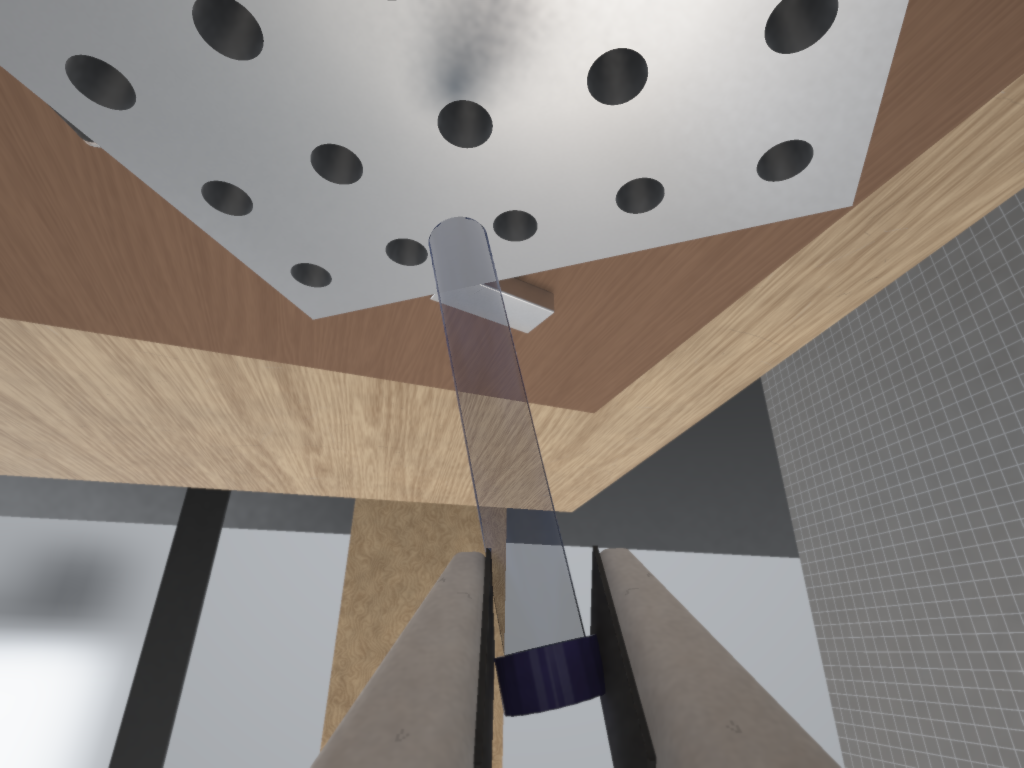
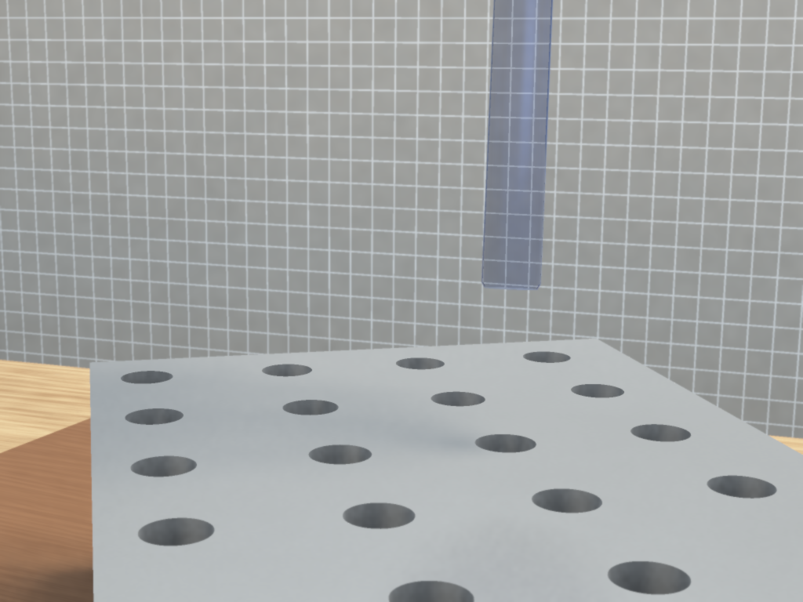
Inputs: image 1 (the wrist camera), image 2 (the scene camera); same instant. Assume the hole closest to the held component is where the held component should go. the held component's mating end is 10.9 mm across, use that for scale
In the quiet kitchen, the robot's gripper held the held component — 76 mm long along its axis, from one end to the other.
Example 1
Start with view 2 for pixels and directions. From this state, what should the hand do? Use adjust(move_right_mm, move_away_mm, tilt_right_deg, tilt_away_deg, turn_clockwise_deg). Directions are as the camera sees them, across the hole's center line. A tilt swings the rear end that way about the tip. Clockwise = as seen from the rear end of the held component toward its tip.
adjust(-0.2, 0.0, -1, -13, 0)

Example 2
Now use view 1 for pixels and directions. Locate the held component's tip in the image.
[457, 235]

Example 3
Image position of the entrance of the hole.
[465, 125]

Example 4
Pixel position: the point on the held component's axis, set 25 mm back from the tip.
[482, 352]

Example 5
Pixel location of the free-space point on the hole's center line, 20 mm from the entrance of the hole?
[460, 196]

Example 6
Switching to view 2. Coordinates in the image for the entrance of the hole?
[505, 443]

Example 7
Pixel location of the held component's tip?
[510, 288]

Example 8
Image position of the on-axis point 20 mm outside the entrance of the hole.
[508, 339]

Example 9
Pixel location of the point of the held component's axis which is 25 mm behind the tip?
[516, 153]

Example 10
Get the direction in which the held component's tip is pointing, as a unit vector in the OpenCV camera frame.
[-0.05, 1.00, -0.02]

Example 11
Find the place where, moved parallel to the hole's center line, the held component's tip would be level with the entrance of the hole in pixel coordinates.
[506, 443]

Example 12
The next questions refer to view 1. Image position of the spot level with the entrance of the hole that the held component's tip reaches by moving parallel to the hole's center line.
[465, 126]

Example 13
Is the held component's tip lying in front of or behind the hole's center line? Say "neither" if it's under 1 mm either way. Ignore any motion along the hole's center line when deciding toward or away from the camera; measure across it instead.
neither
